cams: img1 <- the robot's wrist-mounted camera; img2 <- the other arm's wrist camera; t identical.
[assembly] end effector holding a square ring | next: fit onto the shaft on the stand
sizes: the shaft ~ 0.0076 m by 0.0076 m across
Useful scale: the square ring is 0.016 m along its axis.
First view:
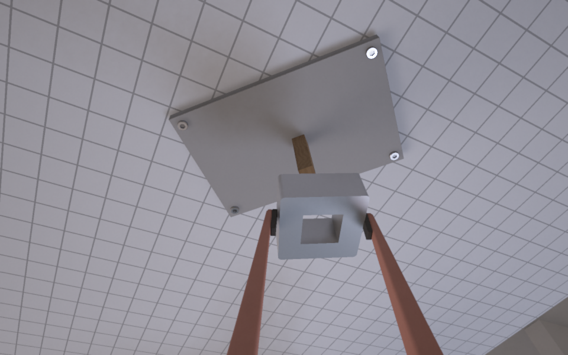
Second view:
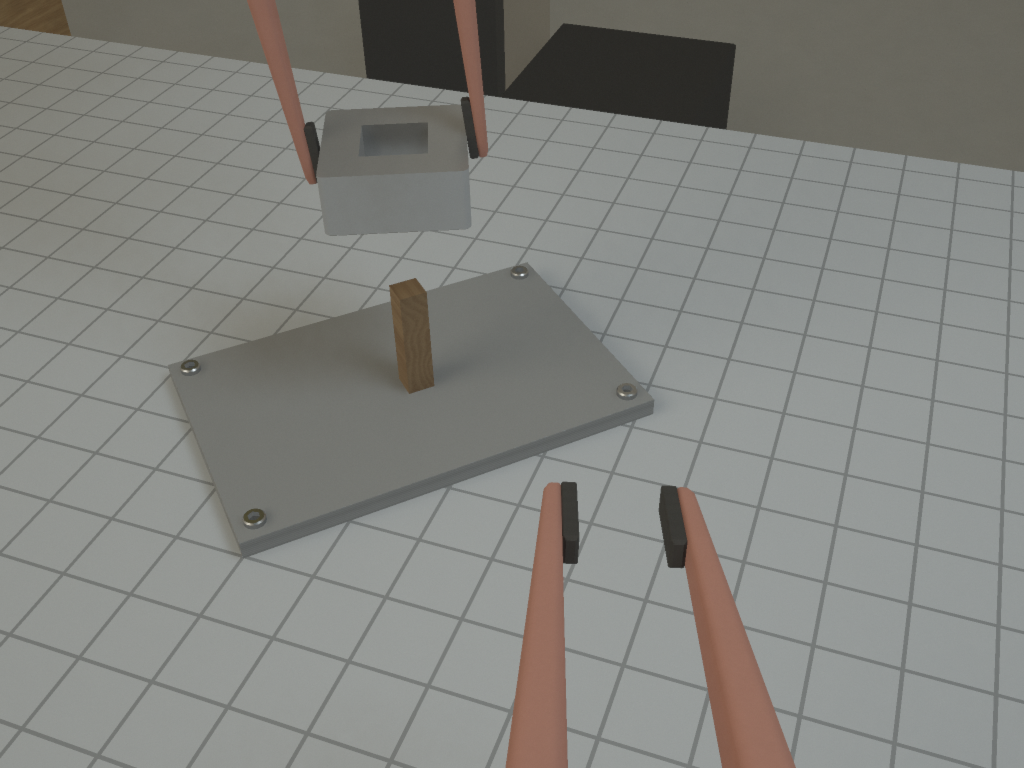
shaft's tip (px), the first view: (307, 173)
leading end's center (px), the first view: (315, 204)
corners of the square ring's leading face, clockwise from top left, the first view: (277, 173), (360, 172), (348, 231), (275, 234)
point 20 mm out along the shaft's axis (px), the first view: (313, 199)
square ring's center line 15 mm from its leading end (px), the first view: (321, 228)
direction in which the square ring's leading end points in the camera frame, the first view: [-0.08, -0.59, 0.80]
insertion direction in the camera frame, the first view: [-0.08, -0.59, 0.80]
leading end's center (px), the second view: (399, 196)
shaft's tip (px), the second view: (407, 288)
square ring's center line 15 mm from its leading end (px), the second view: (394, 141)
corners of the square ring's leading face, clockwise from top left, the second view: (333, 166), (467, 159), (471, 229), (324, 237)
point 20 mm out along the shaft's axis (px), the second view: (401, 222)
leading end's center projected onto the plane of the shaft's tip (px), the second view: (407, 284)
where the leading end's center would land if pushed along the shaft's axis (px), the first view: (307, 170)

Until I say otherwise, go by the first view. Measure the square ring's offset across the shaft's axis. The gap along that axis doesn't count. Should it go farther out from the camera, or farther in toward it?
Farther out from the camera, 1.8 mm.

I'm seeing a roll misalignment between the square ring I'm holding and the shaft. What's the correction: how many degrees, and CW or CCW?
22° CCW

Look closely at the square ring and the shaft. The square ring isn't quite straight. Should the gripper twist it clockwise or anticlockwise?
anticlockwise

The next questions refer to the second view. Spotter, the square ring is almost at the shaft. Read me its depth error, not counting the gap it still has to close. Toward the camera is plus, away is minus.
-1.9 mm

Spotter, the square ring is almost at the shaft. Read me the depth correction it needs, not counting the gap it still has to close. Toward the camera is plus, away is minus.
+1.9 mm
